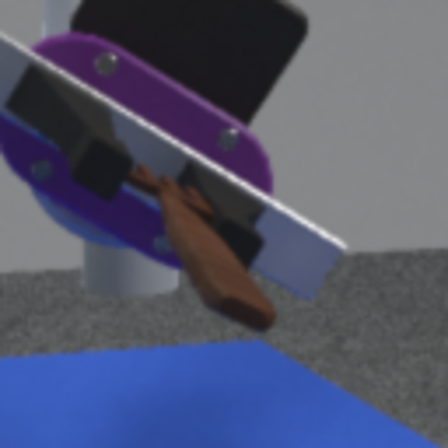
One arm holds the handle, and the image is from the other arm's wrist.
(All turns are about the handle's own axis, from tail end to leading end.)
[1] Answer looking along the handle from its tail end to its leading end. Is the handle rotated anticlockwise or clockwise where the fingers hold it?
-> Clockwise
